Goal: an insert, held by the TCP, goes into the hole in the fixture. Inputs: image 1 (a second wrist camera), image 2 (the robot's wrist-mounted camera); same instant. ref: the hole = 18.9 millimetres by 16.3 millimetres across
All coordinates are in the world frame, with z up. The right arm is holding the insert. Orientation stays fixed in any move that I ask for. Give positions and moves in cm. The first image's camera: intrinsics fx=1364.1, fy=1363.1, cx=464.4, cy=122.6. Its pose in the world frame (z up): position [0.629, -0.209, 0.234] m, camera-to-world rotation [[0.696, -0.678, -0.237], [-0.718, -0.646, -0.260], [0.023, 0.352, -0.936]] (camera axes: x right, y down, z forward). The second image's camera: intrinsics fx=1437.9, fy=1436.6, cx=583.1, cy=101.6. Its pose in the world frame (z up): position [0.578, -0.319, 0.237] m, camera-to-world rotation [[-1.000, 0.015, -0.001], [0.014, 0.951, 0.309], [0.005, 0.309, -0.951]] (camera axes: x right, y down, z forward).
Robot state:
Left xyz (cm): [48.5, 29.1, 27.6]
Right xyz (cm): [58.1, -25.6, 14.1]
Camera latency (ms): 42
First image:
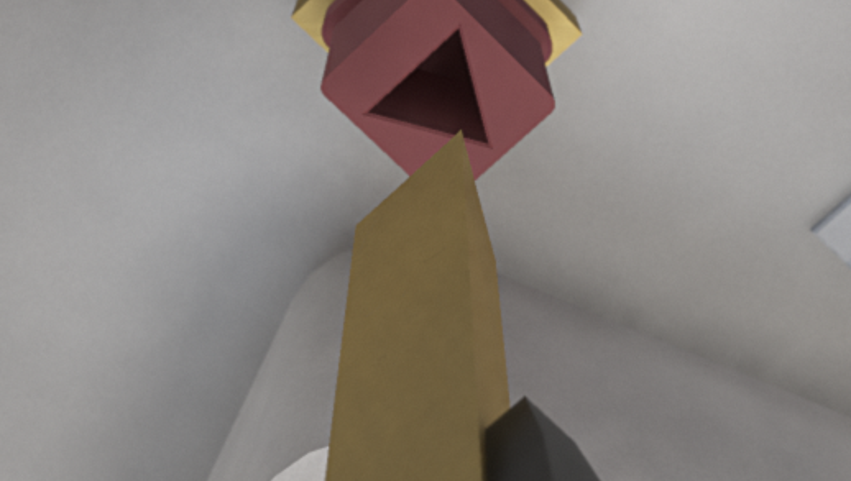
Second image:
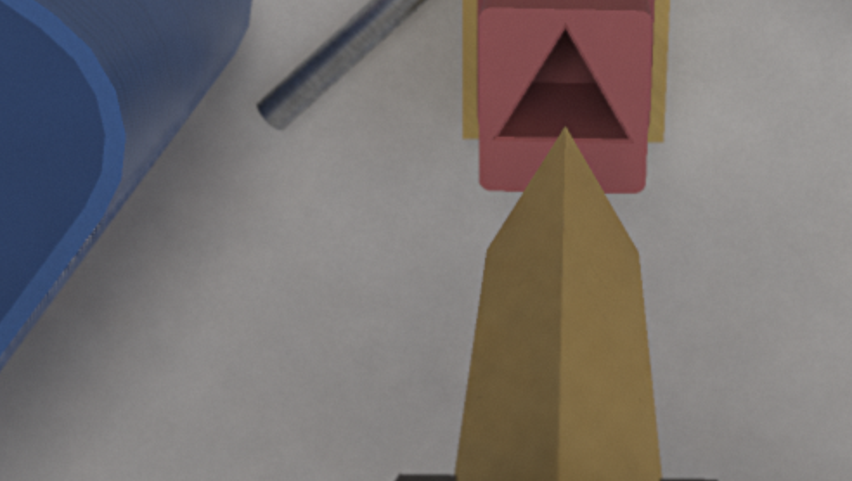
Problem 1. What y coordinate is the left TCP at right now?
29.1 cm
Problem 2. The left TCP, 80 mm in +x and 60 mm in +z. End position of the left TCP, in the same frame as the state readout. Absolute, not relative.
[56.5, 29.1, 33.6]
